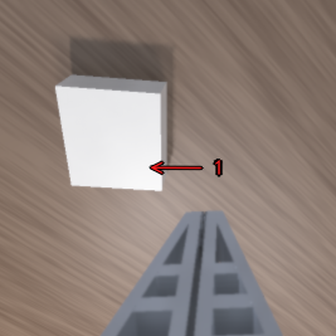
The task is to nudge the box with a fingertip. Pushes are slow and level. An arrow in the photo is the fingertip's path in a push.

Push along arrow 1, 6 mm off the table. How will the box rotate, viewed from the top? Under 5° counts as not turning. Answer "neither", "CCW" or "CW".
CW

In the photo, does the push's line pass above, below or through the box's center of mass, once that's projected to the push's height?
Below it

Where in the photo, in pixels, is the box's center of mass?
(118, 134)

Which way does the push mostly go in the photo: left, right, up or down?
left

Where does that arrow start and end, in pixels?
From (201, 168) to (152, 167)
